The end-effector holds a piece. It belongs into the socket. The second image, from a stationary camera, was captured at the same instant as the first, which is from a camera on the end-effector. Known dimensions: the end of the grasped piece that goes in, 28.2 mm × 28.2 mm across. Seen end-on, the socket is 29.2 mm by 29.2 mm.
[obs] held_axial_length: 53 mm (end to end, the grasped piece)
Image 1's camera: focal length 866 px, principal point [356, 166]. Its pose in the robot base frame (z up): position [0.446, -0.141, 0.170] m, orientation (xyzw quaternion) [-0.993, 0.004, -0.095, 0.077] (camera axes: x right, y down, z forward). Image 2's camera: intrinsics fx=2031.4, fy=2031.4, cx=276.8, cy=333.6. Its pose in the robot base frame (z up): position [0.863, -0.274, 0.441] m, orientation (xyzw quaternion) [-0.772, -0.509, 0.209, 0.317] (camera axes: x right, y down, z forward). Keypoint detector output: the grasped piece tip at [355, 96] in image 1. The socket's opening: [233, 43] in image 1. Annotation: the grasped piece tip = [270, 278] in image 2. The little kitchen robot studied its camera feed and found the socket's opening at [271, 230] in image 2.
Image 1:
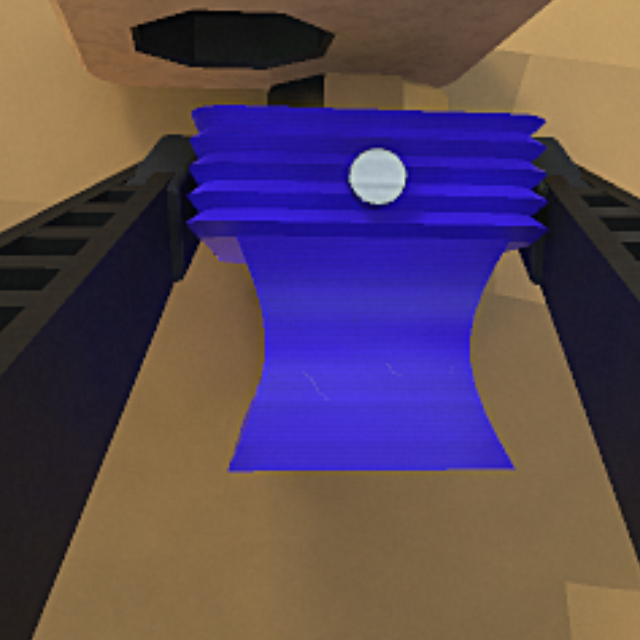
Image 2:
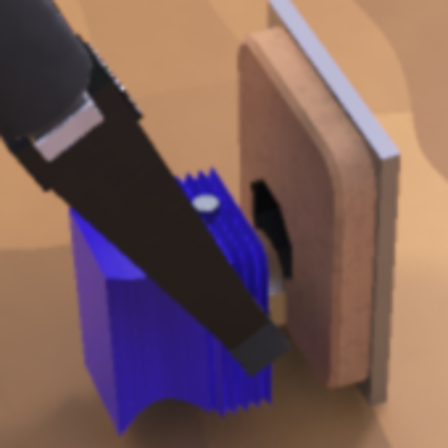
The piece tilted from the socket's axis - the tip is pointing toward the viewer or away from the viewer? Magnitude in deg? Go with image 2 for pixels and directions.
1° toward

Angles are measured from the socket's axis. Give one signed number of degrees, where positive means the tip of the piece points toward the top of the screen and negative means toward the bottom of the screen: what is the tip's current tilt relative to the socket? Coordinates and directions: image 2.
-2

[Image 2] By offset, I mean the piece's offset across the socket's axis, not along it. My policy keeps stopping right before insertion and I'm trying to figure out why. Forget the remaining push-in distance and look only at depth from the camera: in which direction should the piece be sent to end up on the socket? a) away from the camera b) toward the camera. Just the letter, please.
a

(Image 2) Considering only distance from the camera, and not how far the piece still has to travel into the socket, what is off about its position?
It is too close to the camera
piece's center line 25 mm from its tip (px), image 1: [354, 251]
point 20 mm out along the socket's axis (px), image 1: [233, 166]
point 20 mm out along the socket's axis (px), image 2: [208, 248]
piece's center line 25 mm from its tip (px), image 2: [188, 299]
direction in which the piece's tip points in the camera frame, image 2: [0.93, -0.25, 0.27]
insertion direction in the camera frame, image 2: [0.92, -0.28, 0.28]
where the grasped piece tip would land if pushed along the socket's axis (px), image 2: [297, 270]
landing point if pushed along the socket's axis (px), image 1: [354, 45]

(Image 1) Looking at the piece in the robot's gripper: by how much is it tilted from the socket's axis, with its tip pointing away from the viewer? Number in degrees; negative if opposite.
1
